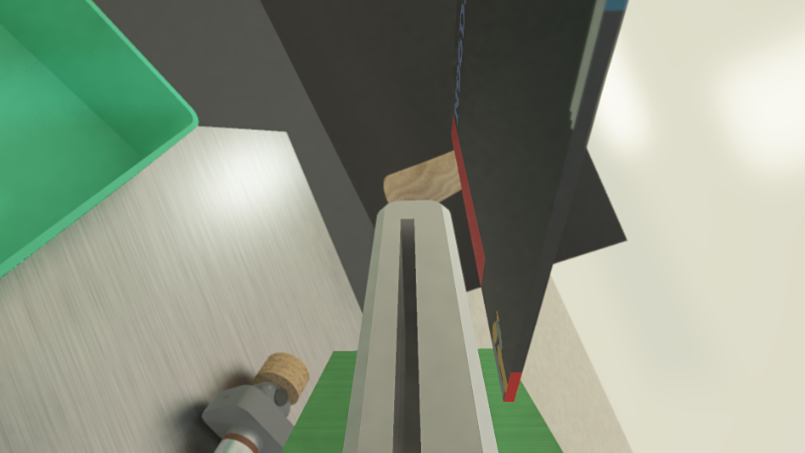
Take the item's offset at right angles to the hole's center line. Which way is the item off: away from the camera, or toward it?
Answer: toward

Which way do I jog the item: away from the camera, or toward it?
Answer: away

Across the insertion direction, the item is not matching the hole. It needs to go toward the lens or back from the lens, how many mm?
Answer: Back from the lens, 2 mm.

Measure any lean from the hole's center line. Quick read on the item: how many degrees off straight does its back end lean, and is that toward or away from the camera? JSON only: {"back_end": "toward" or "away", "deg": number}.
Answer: {"back_end": "toward", "deg": 10}

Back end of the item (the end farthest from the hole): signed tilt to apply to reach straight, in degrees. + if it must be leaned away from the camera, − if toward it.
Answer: 10°

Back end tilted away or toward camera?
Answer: toward

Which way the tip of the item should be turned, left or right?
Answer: It should be turned to the right.

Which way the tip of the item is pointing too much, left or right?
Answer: It points too much to the left.

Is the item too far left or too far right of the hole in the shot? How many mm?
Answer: Right, 9 mm
